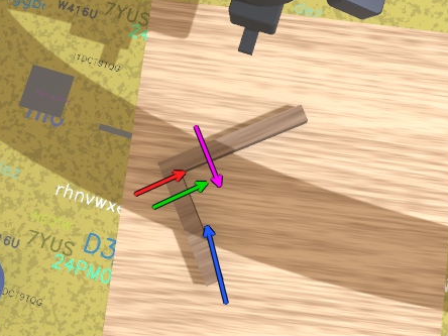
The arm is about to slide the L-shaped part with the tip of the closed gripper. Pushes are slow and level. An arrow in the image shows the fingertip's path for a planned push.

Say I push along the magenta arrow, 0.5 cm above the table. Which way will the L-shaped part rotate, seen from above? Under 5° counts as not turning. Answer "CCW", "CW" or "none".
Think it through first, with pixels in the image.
The push goes from (195, 127) to (219, 185).
In the image, it goes mostly down.
The center of mass is at (216, 178).
The push's line passes through the center of mass.
Pushing down, through the center of mass, slides it with almost no turn.
Answer: none
